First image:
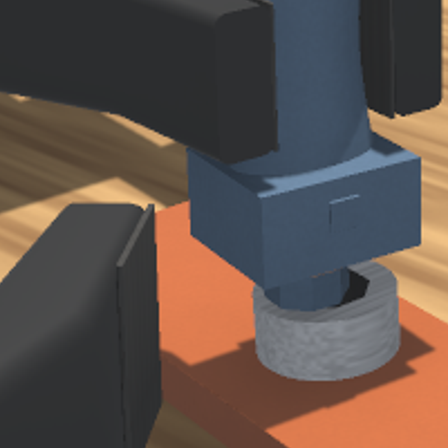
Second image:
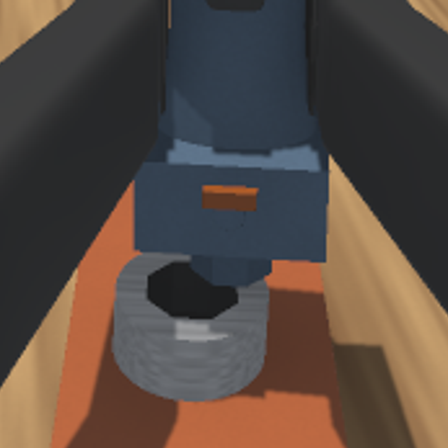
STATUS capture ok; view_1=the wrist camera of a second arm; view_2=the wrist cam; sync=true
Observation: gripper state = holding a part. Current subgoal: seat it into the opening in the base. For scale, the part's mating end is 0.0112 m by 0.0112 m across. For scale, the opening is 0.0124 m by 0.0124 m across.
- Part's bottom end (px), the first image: [306, 293]
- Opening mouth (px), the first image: [325, 287]
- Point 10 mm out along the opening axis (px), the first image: [321, 225]
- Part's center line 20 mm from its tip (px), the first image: [303, 162]
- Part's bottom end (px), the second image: [231, 262]
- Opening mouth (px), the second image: [192, 289]
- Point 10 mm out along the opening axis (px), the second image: [195, 225]
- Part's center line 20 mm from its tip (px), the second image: [234, 133]
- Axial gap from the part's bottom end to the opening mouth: 2 mm
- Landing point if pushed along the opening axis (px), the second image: [231, 275]
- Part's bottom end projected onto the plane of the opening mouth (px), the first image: [307, 307]
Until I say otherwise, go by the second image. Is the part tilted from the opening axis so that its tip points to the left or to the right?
Right
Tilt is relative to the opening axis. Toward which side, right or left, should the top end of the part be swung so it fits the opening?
right
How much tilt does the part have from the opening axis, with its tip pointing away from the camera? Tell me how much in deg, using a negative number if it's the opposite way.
0.2
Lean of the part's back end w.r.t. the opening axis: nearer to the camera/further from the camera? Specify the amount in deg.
Nearer, 0.2°
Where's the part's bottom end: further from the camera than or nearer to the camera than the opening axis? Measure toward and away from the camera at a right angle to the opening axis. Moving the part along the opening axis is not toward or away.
Further
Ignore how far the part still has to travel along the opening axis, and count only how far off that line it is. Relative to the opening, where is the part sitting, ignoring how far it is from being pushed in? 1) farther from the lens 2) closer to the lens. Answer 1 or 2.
1
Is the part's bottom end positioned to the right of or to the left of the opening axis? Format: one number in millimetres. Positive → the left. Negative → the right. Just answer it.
-5
